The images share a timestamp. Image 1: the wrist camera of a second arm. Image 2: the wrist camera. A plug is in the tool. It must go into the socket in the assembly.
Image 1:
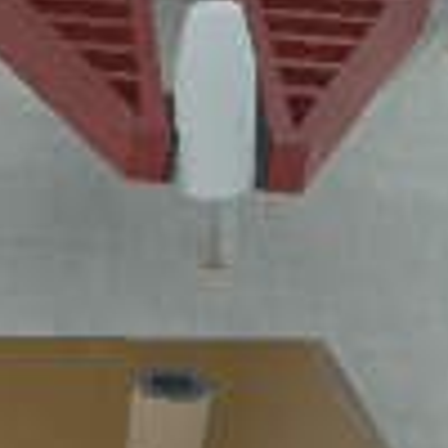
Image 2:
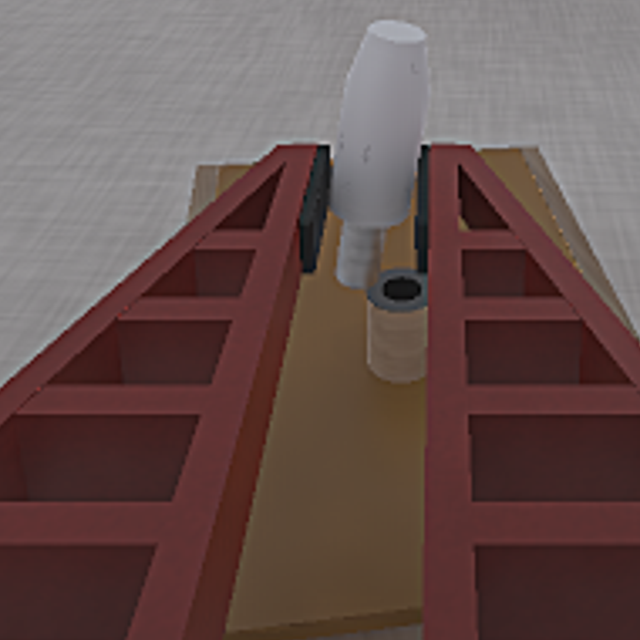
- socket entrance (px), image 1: (173, 383)
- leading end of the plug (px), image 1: (217, 263)
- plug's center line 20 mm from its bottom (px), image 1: (215, 117)
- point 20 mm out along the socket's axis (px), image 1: (194, 240)
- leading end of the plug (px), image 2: (356, 280)
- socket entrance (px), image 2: (401, 289)
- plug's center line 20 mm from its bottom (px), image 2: (379, 139)
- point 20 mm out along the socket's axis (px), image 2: (401, 164)
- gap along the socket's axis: 11.4 mm
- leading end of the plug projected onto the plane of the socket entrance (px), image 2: (357, 355)
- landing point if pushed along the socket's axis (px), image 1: (204, 340)
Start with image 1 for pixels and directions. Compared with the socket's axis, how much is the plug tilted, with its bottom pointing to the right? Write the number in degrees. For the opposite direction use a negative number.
9
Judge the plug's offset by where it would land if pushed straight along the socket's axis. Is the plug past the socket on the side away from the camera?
Yes
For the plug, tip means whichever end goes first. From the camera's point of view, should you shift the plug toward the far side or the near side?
The near side
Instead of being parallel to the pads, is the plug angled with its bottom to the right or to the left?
right
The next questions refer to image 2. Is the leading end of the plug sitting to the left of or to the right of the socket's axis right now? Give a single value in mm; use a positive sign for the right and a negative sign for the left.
-6.1
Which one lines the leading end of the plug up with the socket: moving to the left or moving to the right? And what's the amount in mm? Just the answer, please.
6.1 mm right
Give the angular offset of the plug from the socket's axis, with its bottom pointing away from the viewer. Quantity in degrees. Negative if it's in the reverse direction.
1
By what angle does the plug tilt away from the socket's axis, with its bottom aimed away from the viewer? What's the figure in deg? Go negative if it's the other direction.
1
